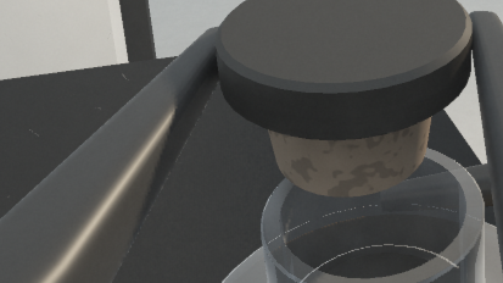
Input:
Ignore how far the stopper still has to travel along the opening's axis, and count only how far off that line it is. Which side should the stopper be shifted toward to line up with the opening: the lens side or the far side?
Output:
the lens side
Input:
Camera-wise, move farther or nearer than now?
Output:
Nearer
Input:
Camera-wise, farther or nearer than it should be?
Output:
Farther
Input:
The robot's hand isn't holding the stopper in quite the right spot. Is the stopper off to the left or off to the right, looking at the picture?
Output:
It's off to the left.
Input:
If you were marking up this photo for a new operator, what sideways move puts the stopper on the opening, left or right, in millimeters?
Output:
Right, 3 mm
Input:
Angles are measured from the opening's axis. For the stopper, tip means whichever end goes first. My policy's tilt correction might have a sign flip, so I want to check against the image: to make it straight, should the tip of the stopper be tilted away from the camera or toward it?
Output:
The tip should be tilted toward the camera.
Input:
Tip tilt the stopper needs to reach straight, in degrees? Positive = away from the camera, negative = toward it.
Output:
-2°
